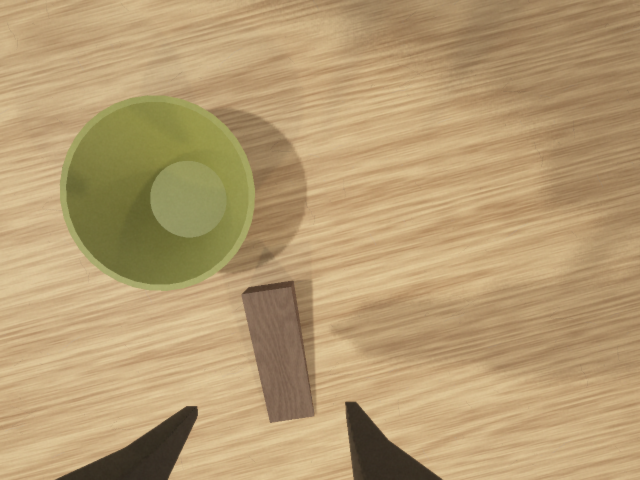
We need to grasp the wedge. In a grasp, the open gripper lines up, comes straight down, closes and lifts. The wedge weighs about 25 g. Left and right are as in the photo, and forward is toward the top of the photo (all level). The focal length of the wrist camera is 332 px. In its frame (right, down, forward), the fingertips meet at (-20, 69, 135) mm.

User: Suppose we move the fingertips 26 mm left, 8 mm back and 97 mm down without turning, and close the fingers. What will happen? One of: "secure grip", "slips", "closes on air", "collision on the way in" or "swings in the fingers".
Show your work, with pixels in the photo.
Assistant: Open fingertips: (210, 341) and (296, 339)
Their height above the table: 7 mm
Way in: a finger hits the wedge at (295, 340).
Answer: collision on the way in

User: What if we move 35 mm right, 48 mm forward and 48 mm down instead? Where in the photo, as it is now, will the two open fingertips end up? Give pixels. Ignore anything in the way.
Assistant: (292, 274) and (403, 271)

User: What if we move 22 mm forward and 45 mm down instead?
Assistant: (226, 322) and (338, 319)

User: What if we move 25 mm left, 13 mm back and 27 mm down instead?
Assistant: (168, 403) and (290, 399)

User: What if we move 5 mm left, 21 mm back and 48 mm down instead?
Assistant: (221, 397) and (329, 394)

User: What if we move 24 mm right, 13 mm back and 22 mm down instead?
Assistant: (265, 409) and (391, 406)

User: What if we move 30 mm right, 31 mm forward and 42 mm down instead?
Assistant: (282, 307) and (396, 304)

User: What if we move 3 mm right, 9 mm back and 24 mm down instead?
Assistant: (222, 400) and (347, 396)
